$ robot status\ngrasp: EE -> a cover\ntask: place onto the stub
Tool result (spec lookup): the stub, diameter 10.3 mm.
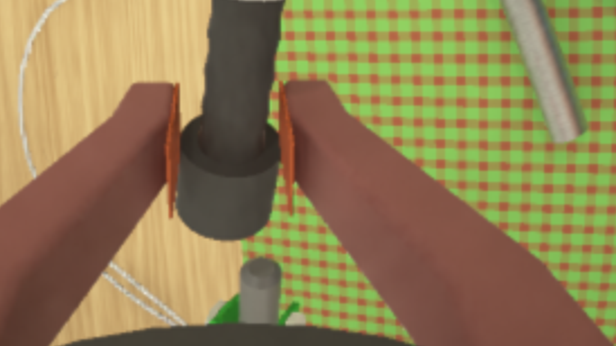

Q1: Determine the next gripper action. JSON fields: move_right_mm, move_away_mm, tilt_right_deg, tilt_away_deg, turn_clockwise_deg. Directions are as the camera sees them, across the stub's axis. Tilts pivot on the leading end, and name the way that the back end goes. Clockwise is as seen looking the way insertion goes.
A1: {"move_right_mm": 8.9, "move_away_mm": -0.4, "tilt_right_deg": -5, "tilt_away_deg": -1, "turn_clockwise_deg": 0}
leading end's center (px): (223, 206)
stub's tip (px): (261, 267)
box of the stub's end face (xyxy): [248, 257, 274, 277]
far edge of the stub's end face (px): (261, 257)
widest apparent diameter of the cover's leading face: 96 px
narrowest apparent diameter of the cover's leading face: 68 px
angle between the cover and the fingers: 74°
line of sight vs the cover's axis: 44°
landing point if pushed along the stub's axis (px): (223, 265)
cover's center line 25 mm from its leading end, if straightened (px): (223, 122)
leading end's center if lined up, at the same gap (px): (264, 208)
